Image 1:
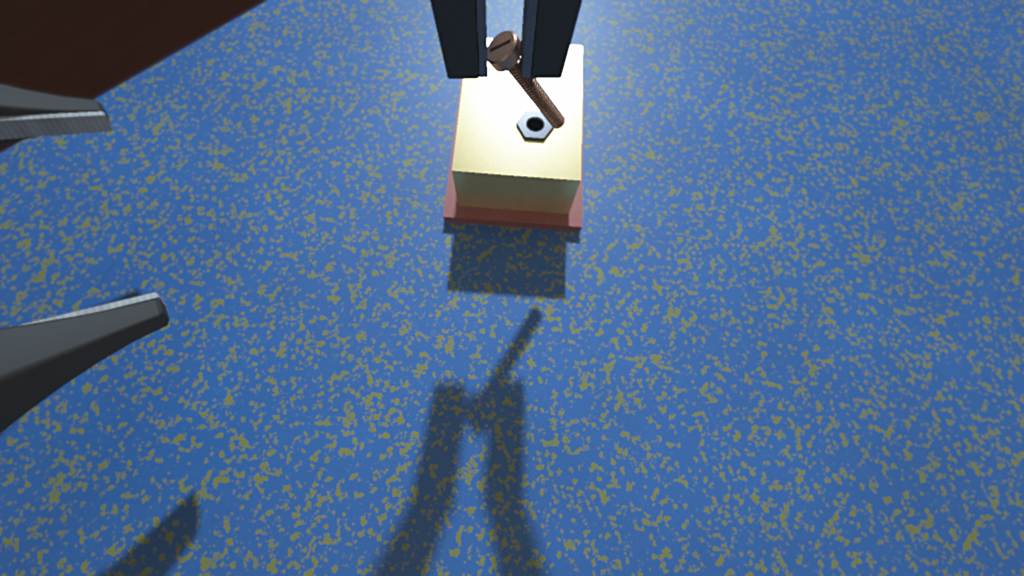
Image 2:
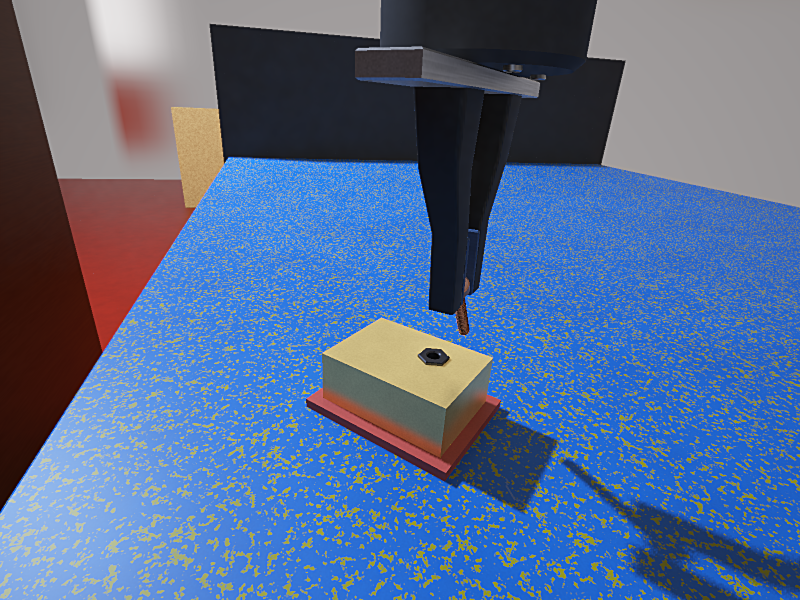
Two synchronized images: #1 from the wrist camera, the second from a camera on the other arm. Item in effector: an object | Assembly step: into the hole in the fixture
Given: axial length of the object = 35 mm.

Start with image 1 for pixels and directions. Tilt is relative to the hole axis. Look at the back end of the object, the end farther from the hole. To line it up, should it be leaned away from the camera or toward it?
Away
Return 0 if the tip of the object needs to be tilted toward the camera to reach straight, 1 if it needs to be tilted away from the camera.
0
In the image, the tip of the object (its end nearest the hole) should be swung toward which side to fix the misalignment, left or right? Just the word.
left
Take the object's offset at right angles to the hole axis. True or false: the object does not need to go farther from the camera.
False
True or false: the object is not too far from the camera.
True
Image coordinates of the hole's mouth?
(535, 124)
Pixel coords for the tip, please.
(559, 122)
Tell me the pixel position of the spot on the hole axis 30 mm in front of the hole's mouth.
(544, 52)
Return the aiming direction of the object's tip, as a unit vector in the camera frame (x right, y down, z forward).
[0.53, 0.23, 0.82]
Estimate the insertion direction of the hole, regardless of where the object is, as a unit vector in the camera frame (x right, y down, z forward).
[-0.04, 0.31, 0.95]
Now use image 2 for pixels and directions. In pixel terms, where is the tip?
(463, 330)
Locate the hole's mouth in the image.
(433, 355)
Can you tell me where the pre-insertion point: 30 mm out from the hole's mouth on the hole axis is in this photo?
(440, 293)
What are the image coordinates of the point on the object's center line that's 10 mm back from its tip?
(462, 318)
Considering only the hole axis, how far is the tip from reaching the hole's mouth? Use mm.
12.8 mm
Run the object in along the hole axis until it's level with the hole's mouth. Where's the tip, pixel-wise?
(460, 355)
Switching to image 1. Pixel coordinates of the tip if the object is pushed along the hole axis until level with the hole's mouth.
(553, 148)
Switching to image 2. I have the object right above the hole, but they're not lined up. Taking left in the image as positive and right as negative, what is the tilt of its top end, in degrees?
9°
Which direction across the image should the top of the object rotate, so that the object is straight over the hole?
Right
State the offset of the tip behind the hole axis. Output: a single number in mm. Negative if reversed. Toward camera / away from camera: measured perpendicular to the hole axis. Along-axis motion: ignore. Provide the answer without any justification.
2.5
